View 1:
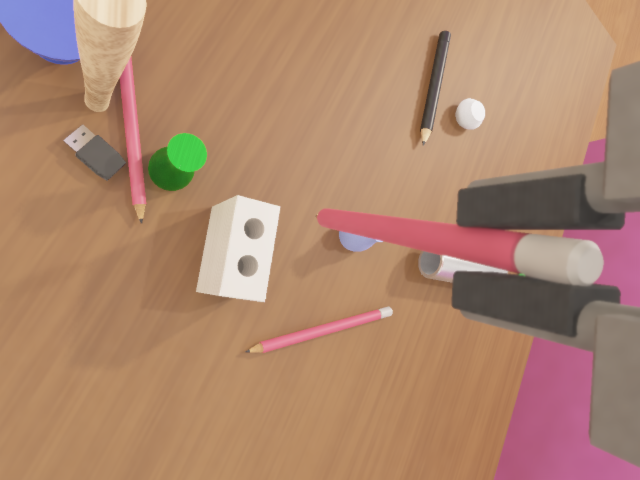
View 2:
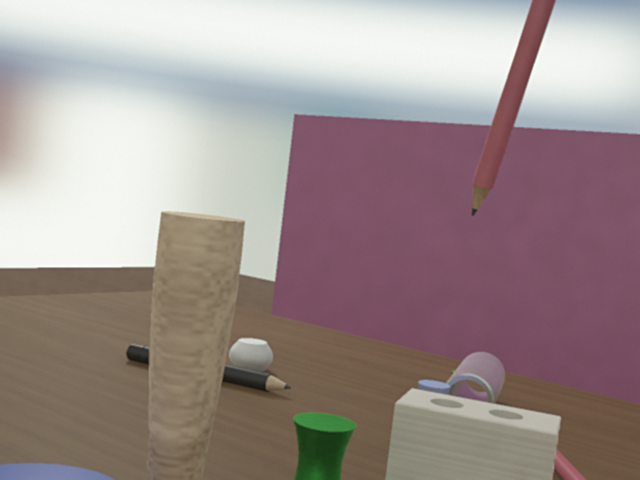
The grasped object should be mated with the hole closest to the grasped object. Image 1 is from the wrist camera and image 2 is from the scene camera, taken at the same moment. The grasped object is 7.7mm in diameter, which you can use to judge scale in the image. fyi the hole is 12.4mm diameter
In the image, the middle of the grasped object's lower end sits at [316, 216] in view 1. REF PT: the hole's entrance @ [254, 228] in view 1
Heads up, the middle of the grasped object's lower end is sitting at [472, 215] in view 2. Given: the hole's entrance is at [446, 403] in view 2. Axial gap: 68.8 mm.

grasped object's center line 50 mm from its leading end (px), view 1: [370, 225]
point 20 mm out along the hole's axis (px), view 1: [268, 225]
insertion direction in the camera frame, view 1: [-0.50, 0.06, 0.86]
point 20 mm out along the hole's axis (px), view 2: [454, 349]
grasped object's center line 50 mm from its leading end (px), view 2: [517, 79]
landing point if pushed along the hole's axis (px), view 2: [448, 402]
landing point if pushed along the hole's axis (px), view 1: [256, 229]
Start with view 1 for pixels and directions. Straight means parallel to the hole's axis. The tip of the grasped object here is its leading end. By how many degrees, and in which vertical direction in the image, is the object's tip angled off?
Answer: 7.7° up
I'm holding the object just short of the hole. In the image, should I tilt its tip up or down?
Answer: Down
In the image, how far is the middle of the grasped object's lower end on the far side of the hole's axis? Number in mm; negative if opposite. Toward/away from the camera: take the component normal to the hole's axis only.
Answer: 1.1
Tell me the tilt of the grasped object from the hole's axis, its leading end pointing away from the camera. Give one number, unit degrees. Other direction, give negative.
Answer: 11.4
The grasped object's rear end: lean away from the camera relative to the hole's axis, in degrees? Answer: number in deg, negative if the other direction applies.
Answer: -11.4
